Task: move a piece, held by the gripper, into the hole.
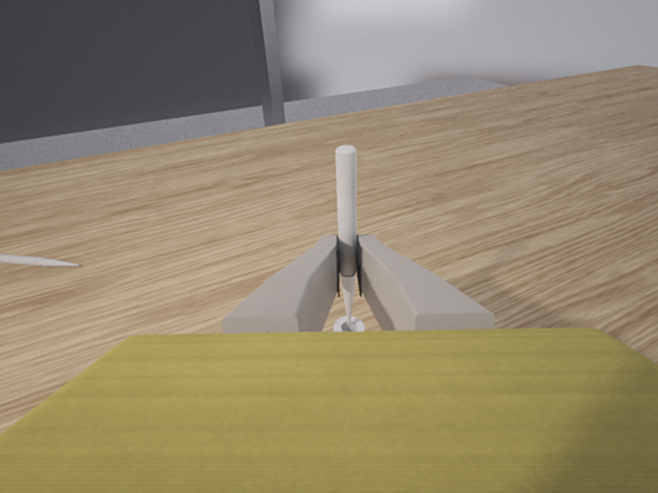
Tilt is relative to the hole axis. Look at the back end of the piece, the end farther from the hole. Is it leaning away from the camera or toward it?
Away
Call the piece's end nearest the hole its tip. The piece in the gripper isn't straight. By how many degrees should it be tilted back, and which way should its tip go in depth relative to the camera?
2°, tip away from the camera
